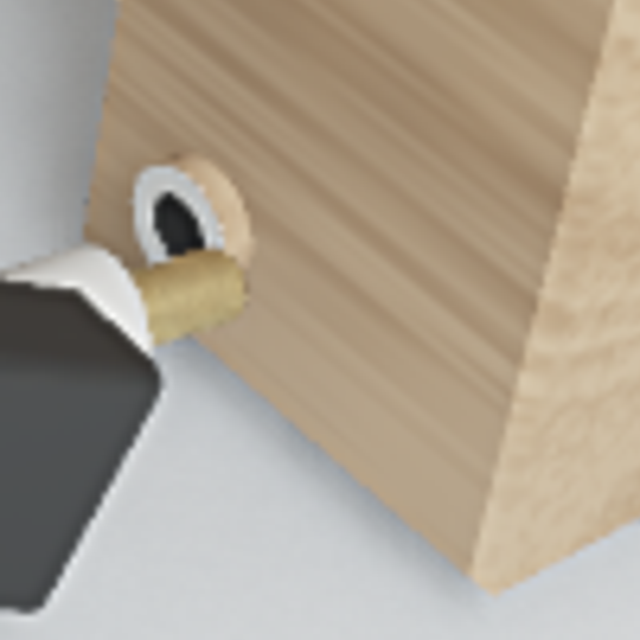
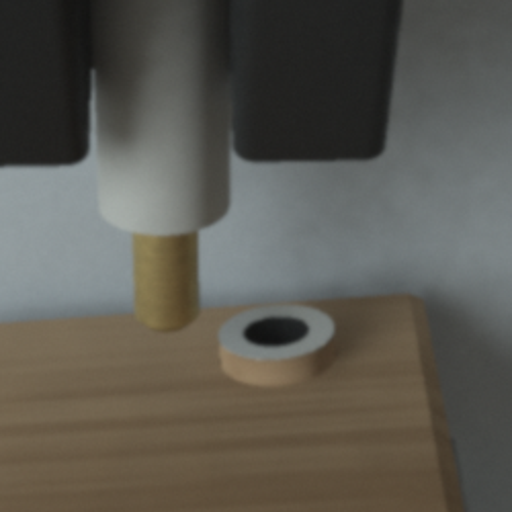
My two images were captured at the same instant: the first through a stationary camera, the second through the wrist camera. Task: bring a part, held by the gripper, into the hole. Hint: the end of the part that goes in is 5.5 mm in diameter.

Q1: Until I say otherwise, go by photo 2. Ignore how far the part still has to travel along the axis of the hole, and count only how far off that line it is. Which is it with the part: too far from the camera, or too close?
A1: Too close to the camera, 3 mm.
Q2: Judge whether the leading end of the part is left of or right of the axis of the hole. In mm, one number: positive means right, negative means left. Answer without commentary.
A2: -9
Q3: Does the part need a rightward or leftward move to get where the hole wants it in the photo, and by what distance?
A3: Rightward, 9 mm
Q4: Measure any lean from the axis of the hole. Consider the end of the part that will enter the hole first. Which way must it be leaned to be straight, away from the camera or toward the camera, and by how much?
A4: Toward the camera, 4°
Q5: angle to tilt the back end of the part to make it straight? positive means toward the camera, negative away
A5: -4°
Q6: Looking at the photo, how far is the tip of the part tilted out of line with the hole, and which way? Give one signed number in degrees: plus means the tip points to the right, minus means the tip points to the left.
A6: -5°
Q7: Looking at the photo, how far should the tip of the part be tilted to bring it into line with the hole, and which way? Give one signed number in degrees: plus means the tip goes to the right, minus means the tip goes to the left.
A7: 5°
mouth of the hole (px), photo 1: (178, 230)
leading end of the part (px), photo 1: (229, 281)
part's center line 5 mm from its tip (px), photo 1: (173, 299)
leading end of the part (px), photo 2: (167, 320)
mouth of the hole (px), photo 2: (276, 331)
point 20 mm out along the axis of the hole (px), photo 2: (257, 115)
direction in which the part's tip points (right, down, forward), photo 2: [0.03, 0.86, 0.51]
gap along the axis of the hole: 4 mm
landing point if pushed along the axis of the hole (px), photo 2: (171, 357)
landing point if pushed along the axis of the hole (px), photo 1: (267, 264)
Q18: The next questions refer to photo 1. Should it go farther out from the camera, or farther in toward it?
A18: Farther out from the camera, 8 mm.
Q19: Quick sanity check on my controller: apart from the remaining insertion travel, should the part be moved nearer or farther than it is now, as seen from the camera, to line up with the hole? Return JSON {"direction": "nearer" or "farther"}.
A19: {"direction": "farther"}
